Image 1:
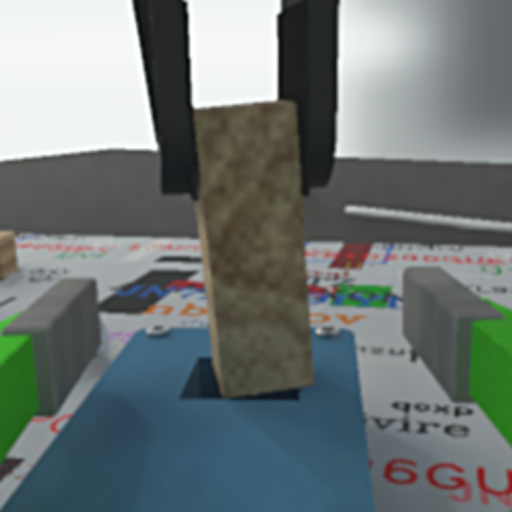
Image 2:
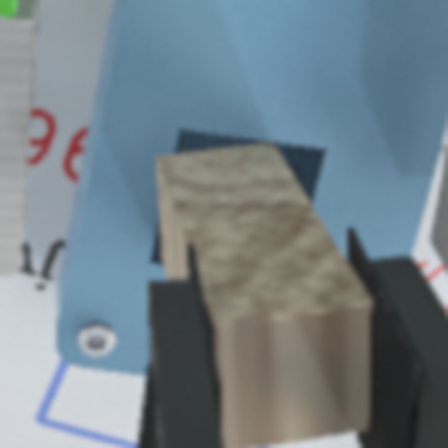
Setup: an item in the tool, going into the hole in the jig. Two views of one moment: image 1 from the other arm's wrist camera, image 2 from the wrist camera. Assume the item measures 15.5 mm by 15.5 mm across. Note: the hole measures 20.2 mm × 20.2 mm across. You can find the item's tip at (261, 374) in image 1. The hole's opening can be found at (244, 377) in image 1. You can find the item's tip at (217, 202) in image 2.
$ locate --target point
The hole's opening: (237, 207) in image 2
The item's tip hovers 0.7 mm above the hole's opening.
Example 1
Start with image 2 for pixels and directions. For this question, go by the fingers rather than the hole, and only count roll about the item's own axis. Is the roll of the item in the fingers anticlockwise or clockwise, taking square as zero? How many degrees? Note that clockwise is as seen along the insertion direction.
anticlockwise, 1.1 deg

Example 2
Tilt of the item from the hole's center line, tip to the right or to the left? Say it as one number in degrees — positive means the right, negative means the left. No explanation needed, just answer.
-3.7

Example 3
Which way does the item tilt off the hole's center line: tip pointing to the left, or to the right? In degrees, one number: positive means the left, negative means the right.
3.7

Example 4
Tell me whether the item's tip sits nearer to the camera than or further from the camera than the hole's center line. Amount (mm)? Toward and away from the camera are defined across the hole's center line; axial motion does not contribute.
nearer, 1.9 mm

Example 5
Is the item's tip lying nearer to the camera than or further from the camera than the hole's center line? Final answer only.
nearer

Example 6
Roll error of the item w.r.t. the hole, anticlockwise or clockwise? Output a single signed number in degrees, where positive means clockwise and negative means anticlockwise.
-14.7
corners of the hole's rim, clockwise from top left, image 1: (198, 356), (302, 357), (299, 401), (178, 399)
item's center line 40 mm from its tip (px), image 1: (241, 147)
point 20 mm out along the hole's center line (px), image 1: (241, 268)
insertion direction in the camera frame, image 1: [0.03, 0.96, 0.27]
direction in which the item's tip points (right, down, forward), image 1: [0.09, 0.95, 0.29]
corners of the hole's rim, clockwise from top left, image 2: (179, 128), (326, 148), (292, 280), (149, 263)
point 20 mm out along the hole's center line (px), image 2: (258, 275)
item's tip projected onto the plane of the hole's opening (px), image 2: (216, 200)
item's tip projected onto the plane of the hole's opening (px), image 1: (261, 378)

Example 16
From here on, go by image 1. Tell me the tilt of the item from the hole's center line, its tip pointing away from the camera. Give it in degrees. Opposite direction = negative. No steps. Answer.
1.4

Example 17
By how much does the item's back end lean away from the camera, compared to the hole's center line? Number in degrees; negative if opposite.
-1.4
